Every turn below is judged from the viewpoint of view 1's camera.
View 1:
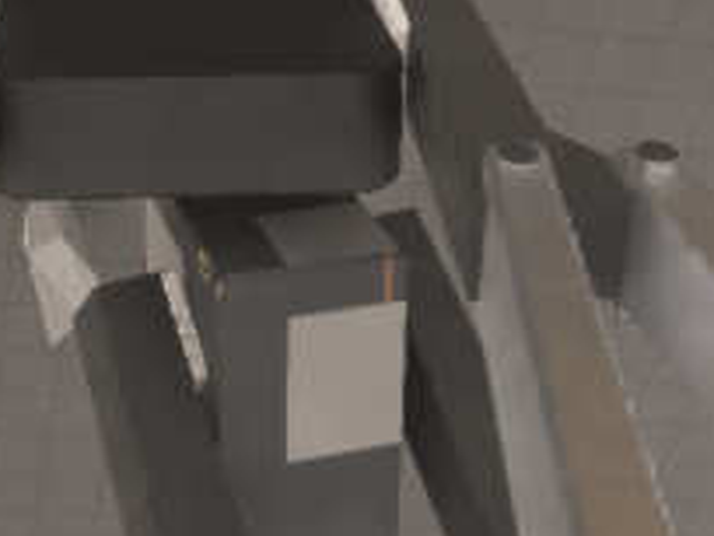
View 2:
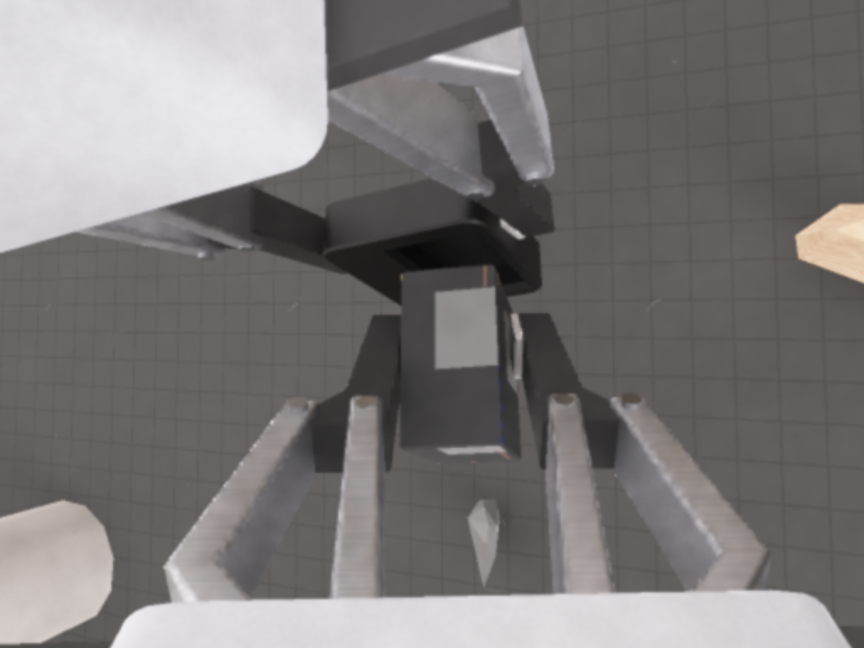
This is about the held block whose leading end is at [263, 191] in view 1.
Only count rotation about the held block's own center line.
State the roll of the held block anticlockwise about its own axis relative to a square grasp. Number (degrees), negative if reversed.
-12.0
